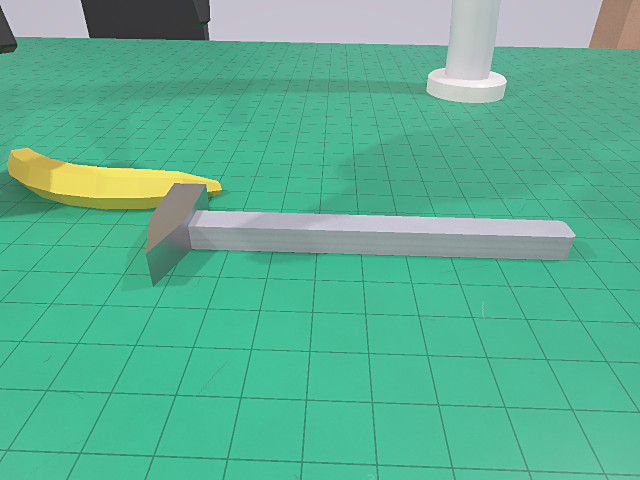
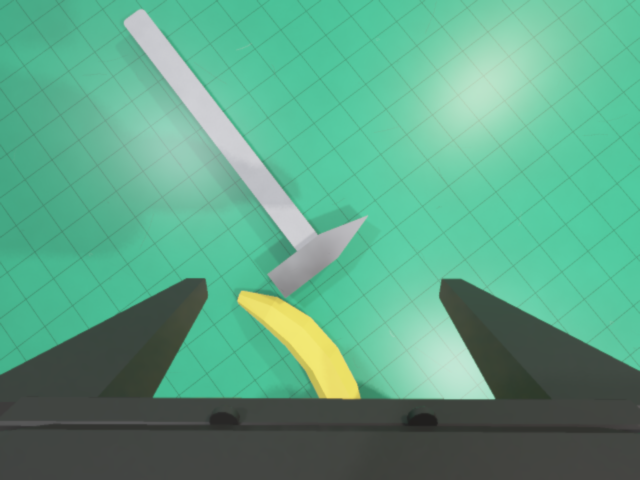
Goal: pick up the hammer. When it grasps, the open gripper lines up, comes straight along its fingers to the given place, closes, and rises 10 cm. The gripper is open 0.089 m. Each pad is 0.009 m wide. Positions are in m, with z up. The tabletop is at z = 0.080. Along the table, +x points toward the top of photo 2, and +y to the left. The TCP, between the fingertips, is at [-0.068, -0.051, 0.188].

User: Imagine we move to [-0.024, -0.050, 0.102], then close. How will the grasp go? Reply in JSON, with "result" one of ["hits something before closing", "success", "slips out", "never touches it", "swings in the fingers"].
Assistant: {"result": "never touches it"}
